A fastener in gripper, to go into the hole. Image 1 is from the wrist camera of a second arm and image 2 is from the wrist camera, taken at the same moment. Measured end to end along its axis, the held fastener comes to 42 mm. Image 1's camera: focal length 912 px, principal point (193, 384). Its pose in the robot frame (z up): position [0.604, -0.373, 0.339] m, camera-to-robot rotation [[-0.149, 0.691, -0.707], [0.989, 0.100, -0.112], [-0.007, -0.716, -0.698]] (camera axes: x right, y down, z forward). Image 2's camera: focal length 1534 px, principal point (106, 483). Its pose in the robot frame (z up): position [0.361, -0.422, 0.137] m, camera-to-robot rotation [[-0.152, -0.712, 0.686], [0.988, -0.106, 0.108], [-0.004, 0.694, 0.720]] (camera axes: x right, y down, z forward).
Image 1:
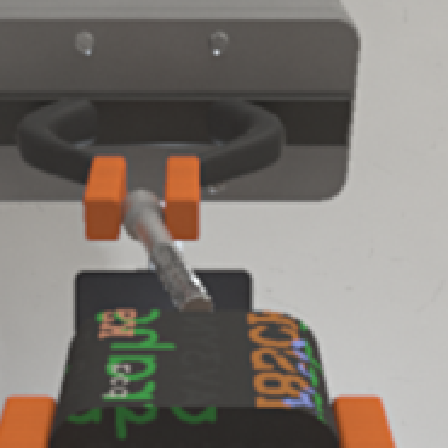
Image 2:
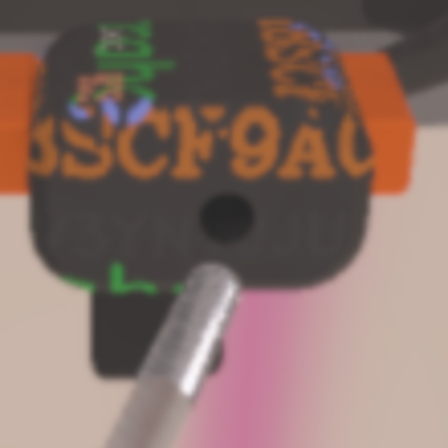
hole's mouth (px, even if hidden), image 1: (212, 362)
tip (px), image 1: (196, 310)
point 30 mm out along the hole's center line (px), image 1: (209, 274)
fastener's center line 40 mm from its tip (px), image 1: (141, 213)
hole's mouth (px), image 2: (226, 218)
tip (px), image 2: (214, 289)
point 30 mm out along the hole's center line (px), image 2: (247, 357)
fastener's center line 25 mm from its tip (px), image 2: (149, 425)
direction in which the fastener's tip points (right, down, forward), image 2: [0.29, -0.59, 0.75]
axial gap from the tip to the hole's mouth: 17.6 mm
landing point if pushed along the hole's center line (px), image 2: (204, 212)
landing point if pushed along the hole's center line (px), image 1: (196, 365)

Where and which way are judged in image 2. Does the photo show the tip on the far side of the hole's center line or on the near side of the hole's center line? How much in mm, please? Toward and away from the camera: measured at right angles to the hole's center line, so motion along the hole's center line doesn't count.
near side, 1.1 mm

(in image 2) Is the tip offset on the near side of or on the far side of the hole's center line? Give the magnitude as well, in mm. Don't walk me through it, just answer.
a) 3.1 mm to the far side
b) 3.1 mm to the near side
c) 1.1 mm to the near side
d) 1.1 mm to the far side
c

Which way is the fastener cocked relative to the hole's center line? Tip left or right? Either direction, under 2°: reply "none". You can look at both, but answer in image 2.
right

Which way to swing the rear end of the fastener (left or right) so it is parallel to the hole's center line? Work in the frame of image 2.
right
